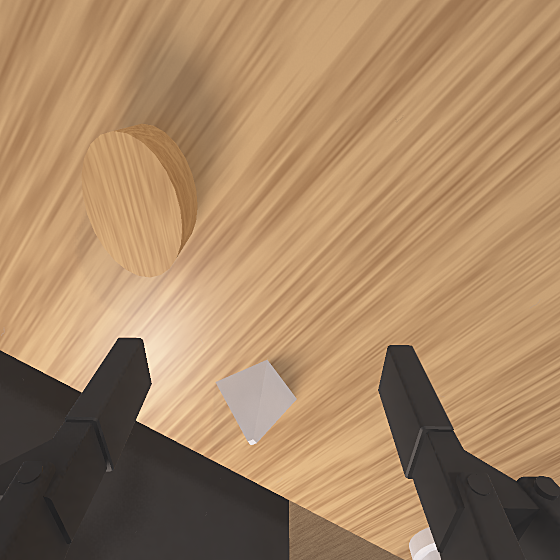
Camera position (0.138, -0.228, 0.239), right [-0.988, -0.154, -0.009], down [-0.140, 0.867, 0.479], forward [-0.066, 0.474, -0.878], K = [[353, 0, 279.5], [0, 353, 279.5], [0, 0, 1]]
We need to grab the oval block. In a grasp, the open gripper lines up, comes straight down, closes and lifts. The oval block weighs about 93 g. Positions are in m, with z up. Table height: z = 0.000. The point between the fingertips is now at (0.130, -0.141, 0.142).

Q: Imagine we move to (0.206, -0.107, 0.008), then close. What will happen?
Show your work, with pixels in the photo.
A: Open fingertips: (106, 257) and (222, 260)
Their height above the table: 0.008 m
Way in: clear.
The fingers overlap it by 0.035 m from their tips.
They meet a corner or a slope.
That's too steep for friction to hold.
Answer: It slips out as the fingers close.

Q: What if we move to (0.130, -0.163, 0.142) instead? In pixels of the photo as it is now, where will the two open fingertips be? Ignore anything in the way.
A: (146, 309) and (402, 317)

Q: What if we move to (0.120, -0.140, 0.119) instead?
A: (192, 328) and (392, 334)

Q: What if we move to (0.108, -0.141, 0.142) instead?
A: (211, 369) and (442, 376)

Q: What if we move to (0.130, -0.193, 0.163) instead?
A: (114, 253) and (466, 263)
